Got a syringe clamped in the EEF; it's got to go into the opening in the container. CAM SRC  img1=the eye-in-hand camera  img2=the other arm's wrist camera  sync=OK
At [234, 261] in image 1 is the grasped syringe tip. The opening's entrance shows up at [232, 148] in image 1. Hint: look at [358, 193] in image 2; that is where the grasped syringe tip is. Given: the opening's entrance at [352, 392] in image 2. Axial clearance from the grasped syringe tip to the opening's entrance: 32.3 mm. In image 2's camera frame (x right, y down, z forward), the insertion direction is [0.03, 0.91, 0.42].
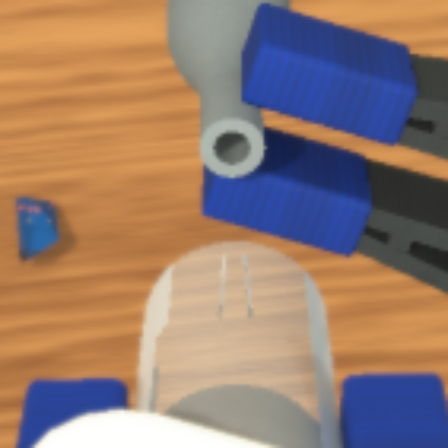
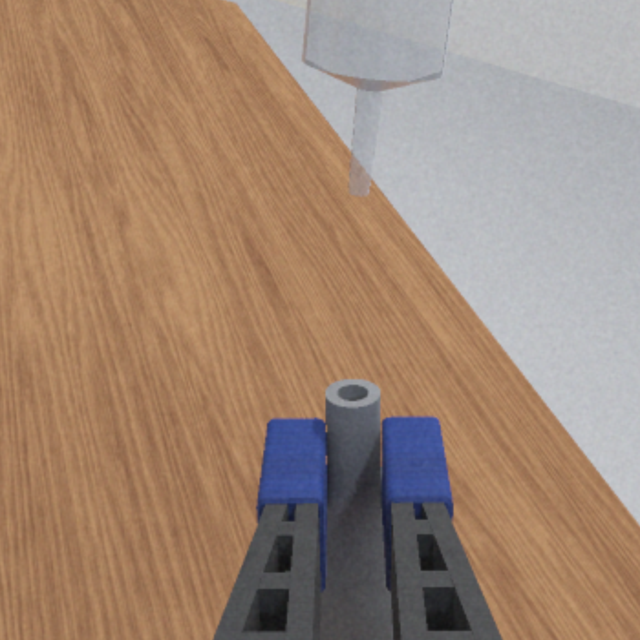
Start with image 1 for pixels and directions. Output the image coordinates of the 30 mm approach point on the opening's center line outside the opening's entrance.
[234, 261]

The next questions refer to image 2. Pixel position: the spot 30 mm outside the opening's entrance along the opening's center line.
[349, 209]

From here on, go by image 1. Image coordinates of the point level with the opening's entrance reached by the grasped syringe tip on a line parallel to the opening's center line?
[232, 139]

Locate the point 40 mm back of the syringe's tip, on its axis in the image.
[236, 425]

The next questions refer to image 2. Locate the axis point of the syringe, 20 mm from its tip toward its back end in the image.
[374, 49]

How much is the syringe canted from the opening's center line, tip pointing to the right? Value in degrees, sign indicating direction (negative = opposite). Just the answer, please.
-6.9

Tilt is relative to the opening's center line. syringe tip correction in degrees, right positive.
6.9

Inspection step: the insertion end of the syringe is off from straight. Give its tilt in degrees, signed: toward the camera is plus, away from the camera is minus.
2.8°

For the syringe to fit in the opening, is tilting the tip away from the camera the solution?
Yes

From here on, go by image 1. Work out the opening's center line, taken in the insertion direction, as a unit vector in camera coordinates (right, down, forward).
[0.01, -0.45, 0.89]

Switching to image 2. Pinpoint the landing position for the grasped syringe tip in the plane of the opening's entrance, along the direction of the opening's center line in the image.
[360, 391]

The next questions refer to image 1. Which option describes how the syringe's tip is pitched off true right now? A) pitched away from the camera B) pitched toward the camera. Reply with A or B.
A

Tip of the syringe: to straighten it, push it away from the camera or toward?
Toward
